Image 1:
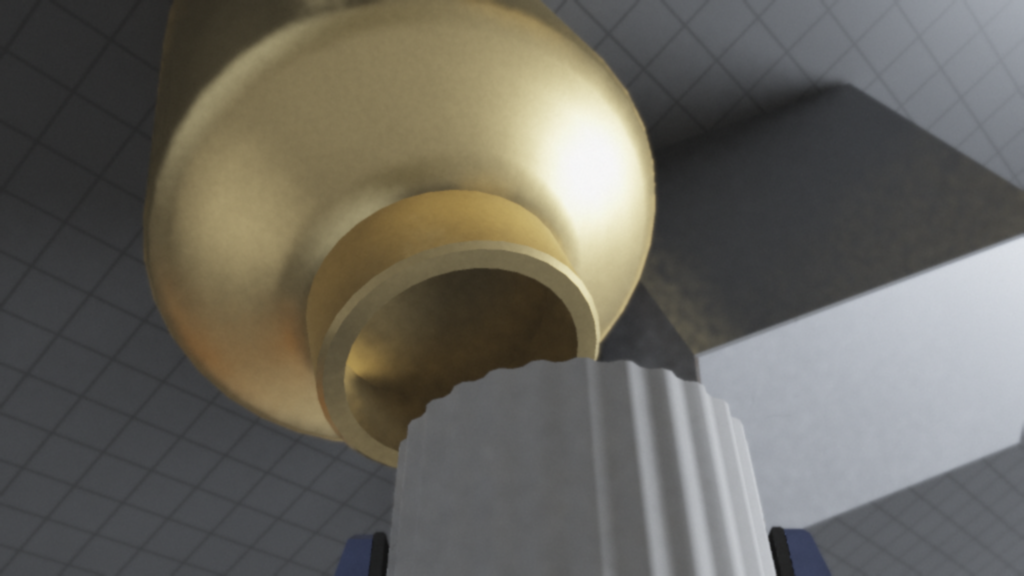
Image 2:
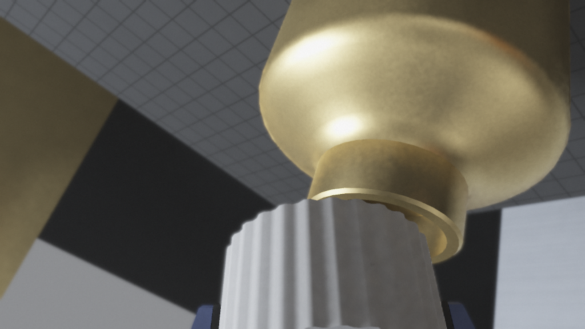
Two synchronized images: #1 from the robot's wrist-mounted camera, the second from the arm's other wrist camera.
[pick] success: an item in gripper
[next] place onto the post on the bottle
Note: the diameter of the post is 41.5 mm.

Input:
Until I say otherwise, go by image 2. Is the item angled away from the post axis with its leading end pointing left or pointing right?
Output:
left

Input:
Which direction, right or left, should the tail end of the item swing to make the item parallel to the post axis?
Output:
left

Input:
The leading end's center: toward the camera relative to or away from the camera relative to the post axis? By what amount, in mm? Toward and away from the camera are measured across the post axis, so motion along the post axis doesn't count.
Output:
8 mm toward

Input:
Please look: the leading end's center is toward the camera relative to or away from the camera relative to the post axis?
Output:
toward

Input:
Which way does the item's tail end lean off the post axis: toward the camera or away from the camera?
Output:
toward

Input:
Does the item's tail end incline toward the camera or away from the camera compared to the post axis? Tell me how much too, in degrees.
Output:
12° toward

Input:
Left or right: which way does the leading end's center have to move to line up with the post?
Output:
right

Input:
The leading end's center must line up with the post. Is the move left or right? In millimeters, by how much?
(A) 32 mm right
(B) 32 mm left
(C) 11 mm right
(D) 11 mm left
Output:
C
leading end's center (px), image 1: (571, 465)
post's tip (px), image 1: (465, 369)
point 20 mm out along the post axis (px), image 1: (502, 469)
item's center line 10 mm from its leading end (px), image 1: (575, 532)
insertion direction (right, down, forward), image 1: [-0.28, -0.54, 0.79]
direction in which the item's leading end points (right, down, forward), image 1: [0.00, -0.73, 0.69]
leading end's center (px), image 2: (326, 260)
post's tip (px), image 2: (379, 232)
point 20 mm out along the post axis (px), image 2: (364, 306)
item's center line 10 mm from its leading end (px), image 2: (329, 299)
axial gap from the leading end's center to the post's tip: 14 mm
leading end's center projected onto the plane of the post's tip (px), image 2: (340, 208)
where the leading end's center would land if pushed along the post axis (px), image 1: (539, 398)
